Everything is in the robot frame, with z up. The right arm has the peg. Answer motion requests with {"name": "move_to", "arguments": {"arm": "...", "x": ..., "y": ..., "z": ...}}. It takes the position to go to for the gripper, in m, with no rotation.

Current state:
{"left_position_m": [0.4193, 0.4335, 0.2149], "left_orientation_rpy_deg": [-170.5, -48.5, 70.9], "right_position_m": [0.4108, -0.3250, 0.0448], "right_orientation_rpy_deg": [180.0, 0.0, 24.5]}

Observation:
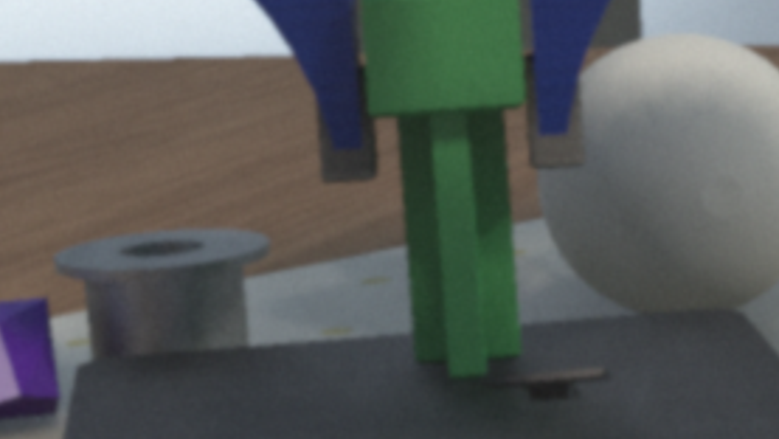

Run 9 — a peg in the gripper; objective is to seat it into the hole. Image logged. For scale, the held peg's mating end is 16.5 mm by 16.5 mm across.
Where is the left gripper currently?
[0.4193, 0.4335, 0.2149]
